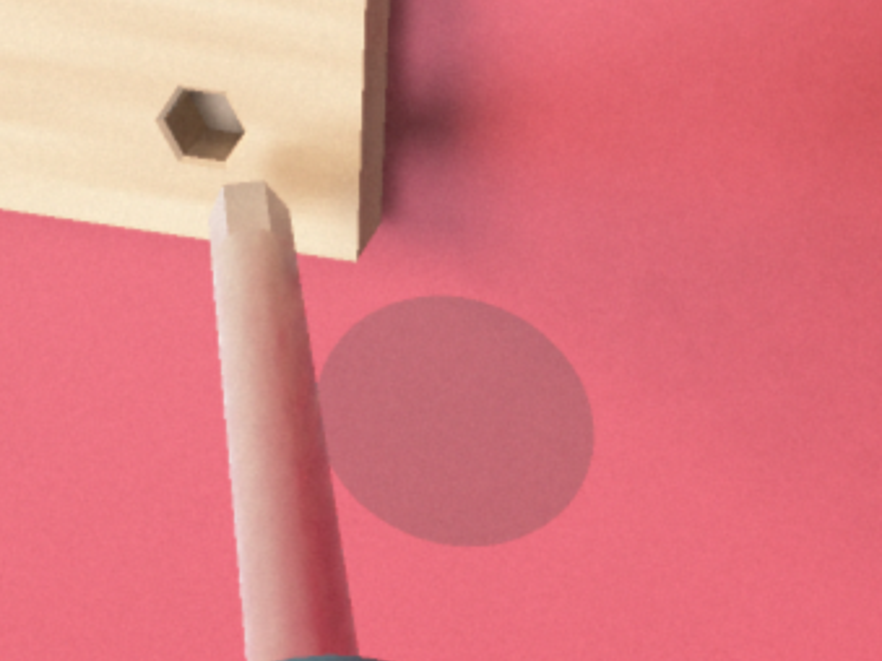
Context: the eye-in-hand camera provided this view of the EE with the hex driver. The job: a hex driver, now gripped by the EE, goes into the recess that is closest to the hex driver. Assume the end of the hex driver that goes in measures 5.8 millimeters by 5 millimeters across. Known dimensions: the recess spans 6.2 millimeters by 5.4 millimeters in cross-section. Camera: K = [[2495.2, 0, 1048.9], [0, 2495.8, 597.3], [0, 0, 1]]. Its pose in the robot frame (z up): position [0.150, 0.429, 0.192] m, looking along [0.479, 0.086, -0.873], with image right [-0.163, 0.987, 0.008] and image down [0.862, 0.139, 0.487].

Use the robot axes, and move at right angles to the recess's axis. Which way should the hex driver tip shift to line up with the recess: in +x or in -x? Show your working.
Move right ≈ -5.0 mm, along [-0.16, 0.99, 0.00]
Move down in the image ≈ -3.9 mm, along [0.99, 0.16, 0.00]
x: -5.0 × -0.16 + -3.9 × 0.99 = -3.1 mm
Final answer: -x

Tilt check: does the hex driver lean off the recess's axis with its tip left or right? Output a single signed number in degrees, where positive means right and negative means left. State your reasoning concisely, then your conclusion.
Tip at (248, 212)
50 mm back along its center line: (289, 542)
If it were straight, that would be at (9, 522)
The difference has a component of 259.7 px right
At about 17.45 px/mm, that's 259.7 / 17.45 = 14.9 mm
Its tail end leans asin(14.9 / 50) = 17° that way, so its tip points left
Final answer: -17

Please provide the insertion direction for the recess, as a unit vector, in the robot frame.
[0.00, 0.00, -1.00]

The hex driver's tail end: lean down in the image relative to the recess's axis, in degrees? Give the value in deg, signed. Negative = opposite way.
3

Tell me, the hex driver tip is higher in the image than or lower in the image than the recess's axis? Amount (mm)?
lower, 3.9 mm

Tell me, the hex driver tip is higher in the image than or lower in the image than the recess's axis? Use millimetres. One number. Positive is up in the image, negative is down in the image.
-3.9

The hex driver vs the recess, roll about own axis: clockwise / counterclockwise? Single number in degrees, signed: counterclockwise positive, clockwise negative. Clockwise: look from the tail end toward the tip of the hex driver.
10

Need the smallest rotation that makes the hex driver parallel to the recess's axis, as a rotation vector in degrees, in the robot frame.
[18, 0, 0]

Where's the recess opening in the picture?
(202, 127)

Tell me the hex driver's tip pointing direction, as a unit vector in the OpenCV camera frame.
[-0.31, -0.51, 0.81]

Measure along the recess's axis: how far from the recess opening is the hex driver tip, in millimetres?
7.8 mm

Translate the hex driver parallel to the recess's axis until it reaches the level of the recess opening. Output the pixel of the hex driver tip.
(276, 176)
